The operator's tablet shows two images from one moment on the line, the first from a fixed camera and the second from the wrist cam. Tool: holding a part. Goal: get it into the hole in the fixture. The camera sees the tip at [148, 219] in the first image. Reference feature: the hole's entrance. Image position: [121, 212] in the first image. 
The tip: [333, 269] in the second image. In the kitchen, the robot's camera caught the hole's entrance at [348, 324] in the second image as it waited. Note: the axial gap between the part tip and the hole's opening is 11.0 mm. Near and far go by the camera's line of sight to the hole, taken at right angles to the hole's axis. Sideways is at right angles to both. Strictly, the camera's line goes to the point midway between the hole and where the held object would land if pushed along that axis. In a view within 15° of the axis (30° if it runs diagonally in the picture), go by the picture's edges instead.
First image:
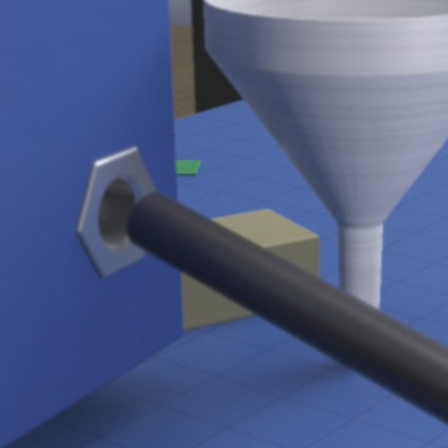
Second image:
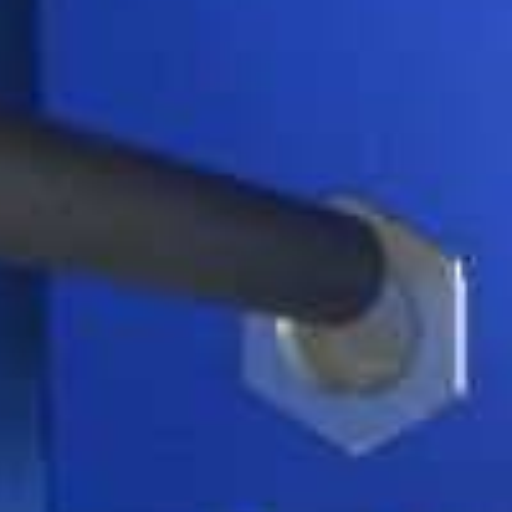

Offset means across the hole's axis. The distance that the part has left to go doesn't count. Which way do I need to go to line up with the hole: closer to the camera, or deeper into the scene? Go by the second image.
Deeper into the scene.
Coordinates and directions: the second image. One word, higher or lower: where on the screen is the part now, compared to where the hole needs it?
higher
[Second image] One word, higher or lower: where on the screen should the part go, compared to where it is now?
lower
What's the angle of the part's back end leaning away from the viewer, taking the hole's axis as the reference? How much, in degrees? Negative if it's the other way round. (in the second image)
5.7
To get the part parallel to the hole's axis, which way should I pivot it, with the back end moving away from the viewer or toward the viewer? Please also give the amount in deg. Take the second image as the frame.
Toward, 5.7 degrees
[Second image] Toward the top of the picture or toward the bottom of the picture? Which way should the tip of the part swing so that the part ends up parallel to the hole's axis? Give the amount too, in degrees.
Up, 16.2 degrees
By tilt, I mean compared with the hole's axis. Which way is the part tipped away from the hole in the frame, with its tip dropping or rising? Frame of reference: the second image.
dropping
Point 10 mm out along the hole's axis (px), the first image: [164, 220]
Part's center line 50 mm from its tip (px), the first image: [356, 334]
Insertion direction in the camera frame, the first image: [-0.87, -0.17, 0.46]
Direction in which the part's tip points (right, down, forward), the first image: [-0.73, -0.41, 0.55]
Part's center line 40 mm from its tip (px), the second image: [78, 202]
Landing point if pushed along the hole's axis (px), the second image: [367, 257]
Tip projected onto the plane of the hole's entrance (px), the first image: [99, 211]
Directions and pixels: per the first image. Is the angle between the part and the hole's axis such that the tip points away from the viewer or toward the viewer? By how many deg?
Away, 8.3 degrees
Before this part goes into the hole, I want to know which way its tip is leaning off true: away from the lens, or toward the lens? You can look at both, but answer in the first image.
Away from the lens
